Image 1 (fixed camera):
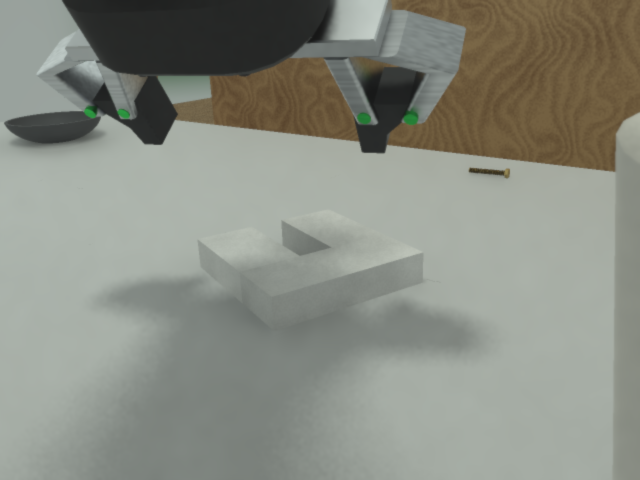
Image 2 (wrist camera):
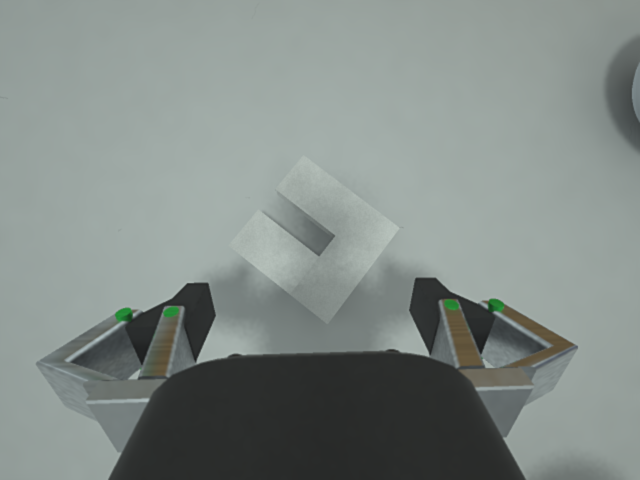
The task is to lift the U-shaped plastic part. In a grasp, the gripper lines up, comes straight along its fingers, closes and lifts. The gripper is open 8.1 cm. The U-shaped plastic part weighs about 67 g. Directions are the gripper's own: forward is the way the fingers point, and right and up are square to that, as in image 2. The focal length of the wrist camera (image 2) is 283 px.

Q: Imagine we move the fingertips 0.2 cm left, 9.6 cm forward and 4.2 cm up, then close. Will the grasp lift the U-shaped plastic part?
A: No.

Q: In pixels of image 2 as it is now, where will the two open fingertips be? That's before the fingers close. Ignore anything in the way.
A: (242, 148) and (369, 147)

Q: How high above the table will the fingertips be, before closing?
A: 1.8 cm
